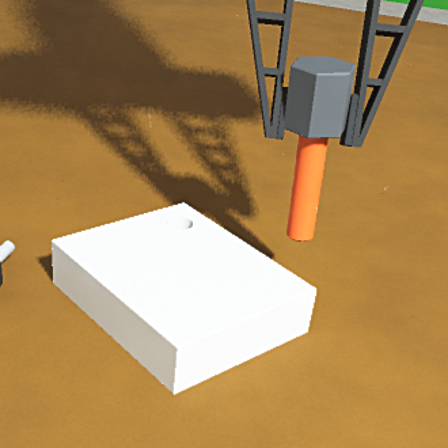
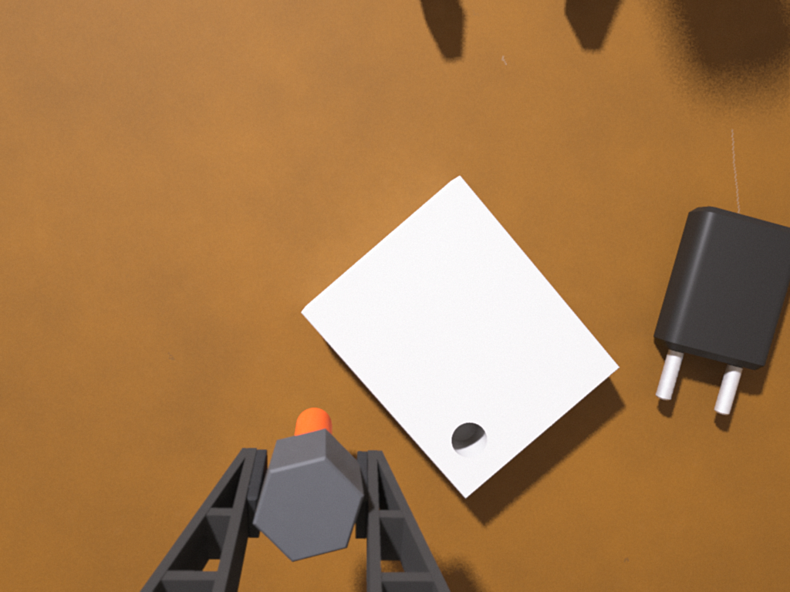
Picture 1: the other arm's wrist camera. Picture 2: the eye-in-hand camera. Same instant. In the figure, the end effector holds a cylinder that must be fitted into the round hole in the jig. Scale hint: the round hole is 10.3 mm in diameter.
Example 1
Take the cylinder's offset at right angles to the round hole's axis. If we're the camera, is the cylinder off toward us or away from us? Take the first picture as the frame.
toward us

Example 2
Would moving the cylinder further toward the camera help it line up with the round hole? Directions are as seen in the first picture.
No

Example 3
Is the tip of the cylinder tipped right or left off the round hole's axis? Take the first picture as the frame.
right

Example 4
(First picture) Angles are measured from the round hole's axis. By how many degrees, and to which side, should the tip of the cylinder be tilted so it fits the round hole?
2° to the left

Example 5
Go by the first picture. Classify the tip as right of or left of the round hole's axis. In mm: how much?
right, 44 mm
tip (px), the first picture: [299, 235]
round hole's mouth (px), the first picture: [179, 223]
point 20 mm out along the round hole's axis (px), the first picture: [183, 172]
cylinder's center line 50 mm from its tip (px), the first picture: [319, 97]
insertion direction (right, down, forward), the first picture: [-0.09, 0.80, 0.59]
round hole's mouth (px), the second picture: [469, 440]
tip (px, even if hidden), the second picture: [314, 424]
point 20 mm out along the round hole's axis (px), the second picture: [482, 462]
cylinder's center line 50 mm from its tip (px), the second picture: [309, 490]
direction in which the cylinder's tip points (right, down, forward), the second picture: [-0.10, -0.08, 0.99]
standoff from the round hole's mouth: 2 mm
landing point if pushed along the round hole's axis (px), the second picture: [314, 422]
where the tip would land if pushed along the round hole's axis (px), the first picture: [298, 241]
